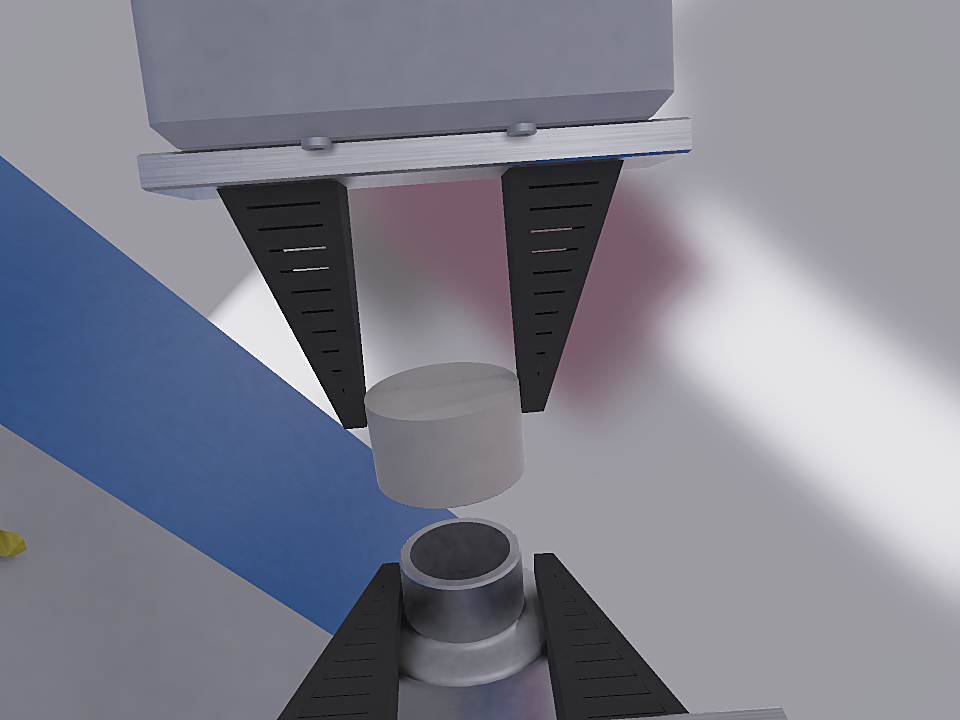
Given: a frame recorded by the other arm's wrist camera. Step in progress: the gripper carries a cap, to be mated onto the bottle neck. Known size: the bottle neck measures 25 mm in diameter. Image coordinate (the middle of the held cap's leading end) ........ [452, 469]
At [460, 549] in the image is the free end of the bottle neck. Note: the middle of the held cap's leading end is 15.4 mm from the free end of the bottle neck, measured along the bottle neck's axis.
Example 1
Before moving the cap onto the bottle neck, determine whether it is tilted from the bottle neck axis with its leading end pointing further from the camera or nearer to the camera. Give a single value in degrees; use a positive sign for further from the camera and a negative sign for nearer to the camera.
0

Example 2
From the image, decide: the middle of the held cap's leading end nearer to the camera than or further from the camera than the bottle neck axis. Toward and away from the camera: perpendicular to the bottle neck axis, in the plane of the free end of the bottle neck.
Further

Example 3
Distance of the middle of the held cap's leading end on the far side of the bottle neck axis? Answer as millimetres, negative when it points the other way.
5.1

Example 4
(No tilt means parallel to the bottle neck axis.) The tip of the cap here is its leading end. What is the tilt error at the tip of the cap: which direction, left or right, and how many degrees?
Right, 2°
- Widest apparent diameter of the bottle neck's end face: 117 px
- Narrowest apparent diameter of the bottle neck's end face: 67 px
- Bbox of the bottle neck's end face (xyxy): [401, 517, 518, 585]
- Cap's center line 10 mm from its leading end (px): [446, 424]
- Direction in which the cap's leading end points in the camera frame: [0.10, 0.94, 0.32]
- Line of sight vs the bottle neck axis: 57 deg
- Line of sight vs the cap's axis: 63 deg
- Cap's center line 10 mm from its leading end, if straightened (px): [448, 424]
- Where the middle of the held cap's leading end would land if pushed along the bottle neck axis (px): [457, 535]
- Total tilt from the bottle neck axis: 2 deg
